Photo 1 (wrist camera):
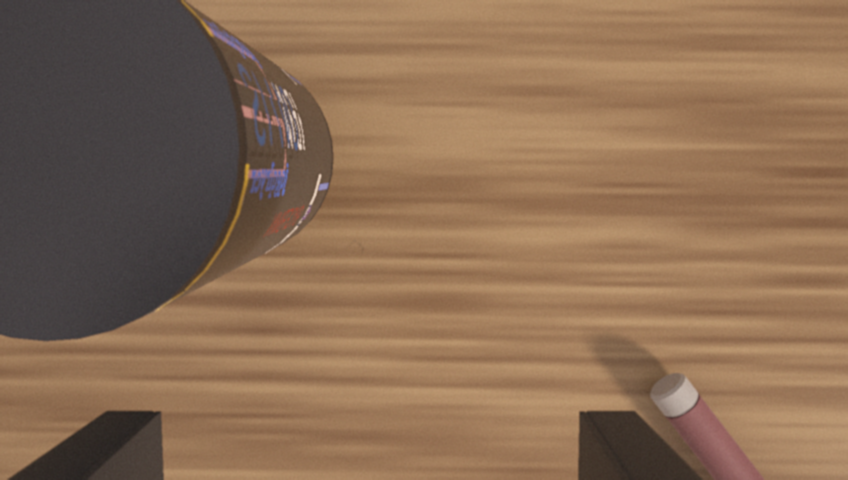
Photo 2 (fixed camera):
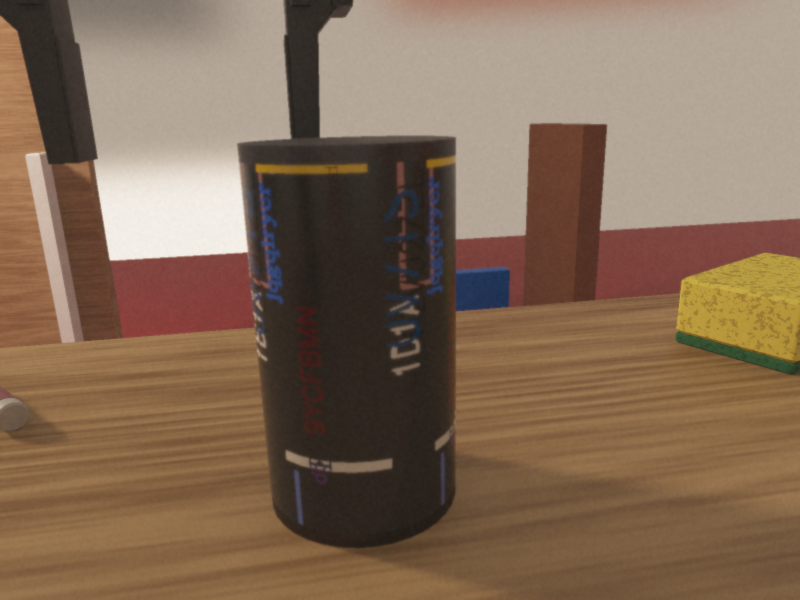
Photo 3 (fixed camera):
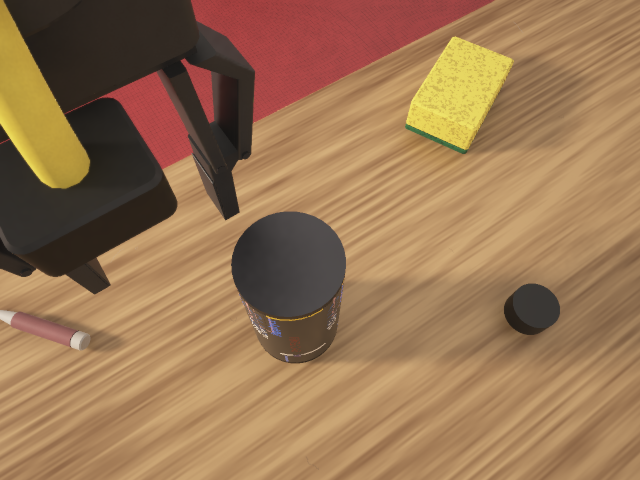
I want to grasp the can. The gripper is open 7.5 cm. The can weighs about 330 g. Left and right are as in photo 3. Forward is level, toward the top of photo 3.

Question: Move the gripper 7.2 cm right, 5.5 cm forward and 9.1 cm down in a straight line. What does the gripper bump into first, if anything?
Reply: Nothing
